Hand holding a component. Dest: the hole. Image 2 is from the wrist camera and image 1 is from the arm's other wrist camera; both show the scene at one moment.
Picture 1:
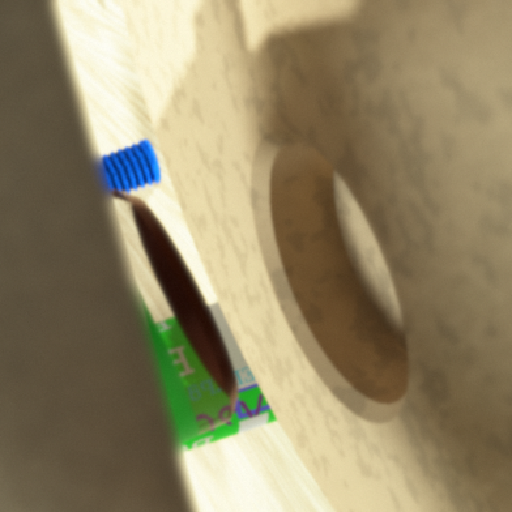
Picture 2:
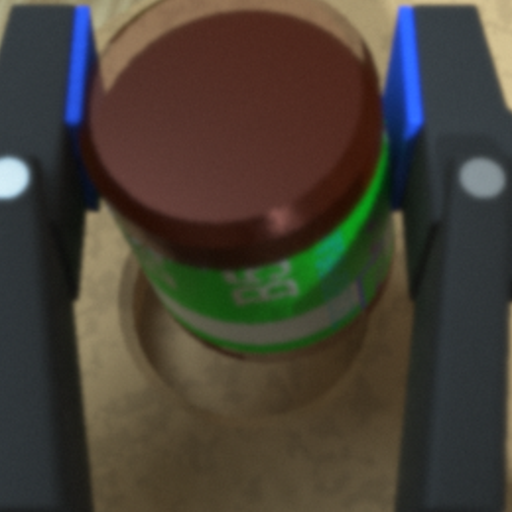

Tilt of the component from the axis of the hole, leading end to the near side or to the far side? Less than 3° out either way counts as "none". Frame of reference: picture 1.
none
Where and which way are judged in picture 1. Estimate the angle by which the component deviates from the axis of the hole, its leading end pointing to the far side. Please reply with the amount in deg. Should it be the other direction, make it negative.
-2.2
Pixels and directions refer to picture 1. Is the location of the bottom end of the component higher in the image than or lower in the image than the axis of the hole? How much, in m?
0.003 m higher
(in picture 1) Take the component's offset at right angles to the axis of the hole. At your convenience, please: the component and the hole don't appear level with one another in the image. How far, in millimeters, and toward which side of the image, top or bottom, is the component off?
Toward the top, 3 mm
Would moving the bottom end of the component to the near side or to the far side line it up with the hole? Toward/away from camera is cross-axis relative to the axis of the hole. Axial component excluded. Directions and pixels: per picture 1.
Far side
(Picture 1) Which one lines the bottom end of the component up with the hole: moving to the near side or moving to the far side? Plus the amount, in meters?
0.001 m to the far side
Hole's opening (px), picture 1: [318, 277]
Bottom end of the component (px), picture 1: [182, 297]
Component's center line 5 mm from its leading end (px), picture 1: [147, 314]
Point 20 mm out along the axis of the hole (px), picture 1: [174, 327]
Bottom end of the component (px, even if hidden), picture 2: [273, 248]
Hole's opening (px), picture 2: [250, 294]
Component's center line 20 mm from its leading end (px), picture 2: [253, 187]
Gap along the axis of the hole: 0.018 m
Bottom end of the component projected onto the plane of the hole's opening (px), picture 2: [275, 294]
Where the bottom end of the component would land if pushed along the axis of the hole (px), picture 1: [311, 252]
